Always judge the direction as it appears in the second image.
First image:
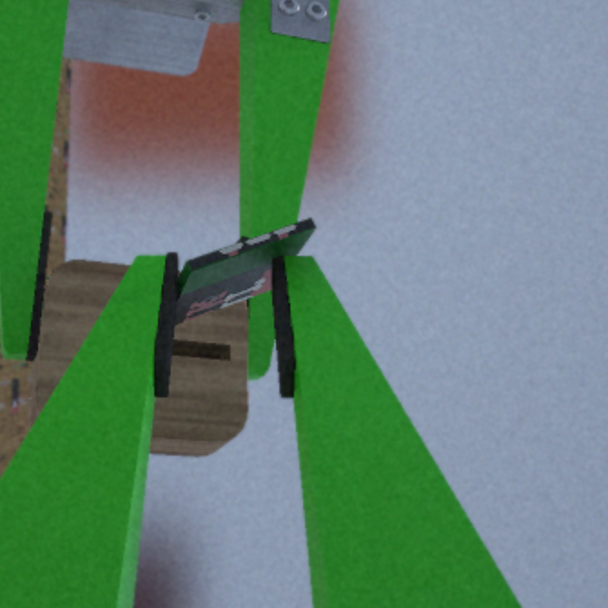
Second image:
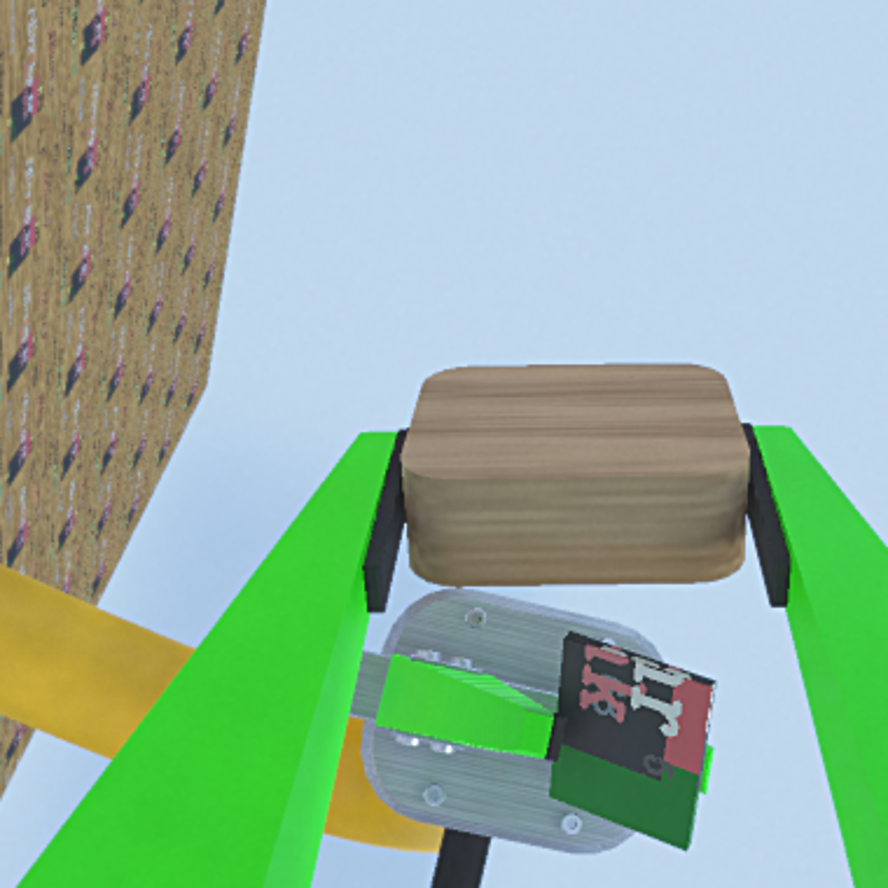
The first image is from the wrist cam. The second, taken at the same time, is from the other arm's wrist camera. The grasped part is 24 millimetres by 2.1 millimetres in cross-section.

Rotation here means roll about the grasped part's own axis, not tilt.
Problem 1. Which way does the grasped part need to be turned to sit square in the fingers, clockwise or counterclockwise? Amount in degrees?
Counterclockwise, 24°
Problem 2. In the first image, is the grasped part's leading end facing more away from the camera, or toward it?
Away
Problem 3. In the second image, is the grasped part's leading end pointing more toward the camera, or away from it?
Toward
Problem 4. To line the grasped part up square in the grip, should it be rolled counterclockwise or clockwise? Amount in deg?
Counterclockwise, 24°
